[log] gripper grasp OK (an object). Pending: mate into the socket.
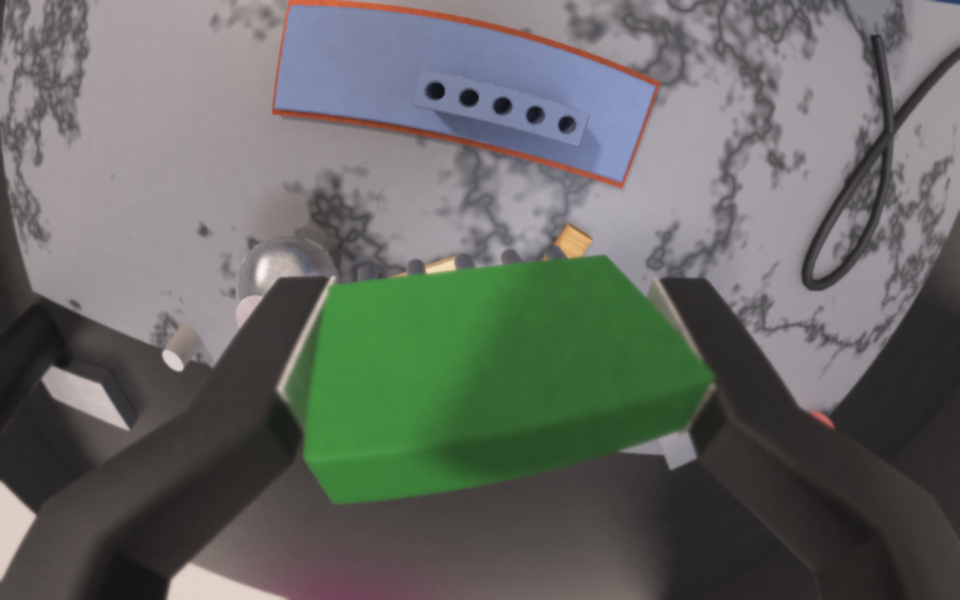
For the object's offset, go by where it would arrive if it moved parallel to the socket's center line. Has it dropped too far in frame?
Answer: Yes

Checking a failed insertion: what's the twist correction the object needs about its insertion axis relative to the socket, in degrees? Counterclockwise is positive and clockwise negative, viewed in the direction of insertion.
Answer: -14°

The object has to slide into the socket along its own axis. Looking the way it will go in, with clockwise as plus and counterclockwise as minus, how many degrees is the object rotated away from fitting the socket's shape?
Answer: -14°

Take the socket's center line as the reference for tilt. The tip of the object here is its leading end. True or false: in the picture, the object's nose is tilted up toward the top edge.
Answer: True

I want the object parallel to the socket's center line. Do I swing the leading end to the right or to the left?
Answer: right
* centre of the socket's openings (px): x=503, y=106
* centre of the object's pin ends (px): x=463, y=261
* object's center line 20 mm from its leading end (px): x=491, y=338
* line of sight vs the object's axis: 31°
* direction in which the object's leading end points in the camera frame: [-0.22, -0.56, 0.80]

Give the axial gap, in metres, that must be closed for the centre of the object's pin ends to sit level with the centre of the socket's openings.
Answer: Unclear from nearly end-on: about 0.0330 to 0.0440 m. A look from the side would help.
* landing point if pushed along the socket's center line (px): x=466, y=197
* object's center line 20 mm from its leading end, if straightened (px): x=459, y=337
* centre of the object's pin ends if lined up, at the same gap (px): x=520, y=125
